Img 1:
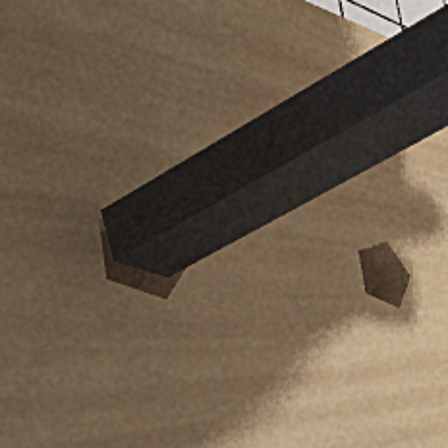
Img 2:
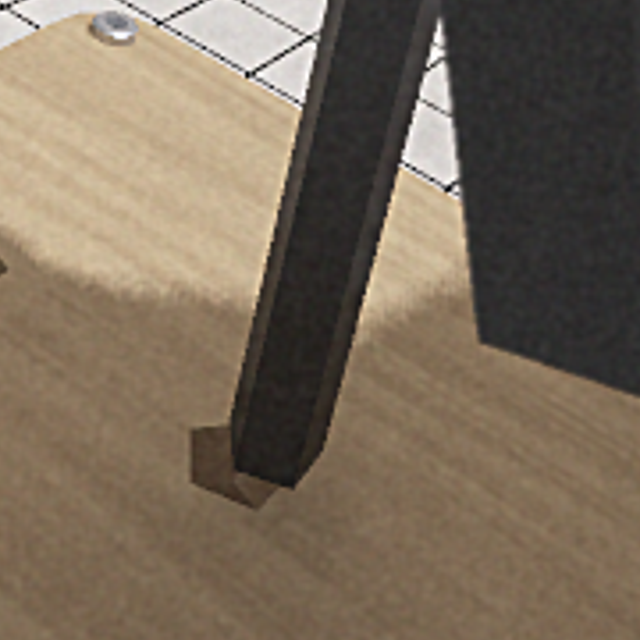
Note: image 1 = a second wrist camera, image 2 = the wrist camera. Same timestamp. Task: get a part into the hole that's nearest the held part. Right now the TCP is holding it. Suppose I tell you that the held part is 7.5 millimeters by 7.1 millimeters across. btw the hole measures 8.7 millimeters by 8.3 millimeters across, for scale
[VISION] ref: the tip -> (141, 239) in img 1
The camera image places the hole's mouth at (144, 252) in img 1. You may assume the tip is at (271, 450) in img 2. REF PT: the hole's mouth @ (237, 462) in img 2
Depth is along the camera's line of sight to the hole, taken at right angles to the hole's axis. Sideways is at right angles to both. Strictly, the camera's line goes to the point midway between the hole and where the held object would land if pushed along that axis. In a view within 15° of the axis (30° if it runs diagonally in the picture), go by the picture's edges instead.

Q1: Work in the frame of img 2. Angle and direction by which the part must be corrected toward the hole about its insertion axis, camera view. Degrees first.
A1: 2.8° clockwise

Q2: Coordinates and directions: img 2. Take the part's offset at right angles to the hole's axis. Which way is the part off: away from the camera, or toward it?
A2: toward

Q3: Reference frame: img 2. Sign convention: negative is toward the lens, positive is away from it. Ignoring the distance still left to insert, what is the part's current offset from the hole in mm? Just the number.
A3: -1

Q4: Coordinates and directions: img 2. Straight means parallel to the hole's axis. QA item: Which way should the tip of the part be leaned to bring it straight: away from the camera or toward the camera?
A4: The tip should be leaned 4.7° toward the camera.

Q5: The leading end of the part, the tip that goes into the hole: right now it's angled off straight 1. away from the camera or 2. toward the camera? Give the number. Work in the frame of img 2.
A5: 1

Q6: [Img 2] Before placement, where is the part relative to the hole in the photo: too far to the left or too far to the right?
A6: It's too far to the right.

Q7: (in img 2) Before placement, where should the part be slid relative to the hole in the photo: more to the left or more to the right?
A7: It should be slid more to the left.

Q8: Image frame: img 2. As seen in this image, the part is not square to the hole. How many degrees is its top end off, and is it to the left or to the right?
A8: 2.1 degrees, to the left

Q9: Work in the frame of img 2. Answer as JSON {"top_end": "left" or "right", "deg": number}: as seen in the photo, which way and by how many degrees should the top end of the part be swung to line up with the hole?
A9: {"top_end": "right", "deg": 2.1}
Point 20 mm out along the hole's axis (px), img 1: (309, 182)
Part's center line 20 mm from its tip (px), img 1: (309, 143)
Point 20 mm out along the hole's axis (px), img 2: (298, 253)
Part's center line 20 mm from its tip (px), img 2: (322, 247)
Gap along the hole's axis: 3 mm
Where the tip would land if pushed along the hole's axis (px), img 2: (262, 481)
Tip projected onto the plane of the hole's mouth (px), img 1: (117, 249)

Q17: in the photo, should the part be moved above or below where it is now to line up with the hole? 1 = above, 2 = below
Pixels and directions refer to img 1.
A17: 2
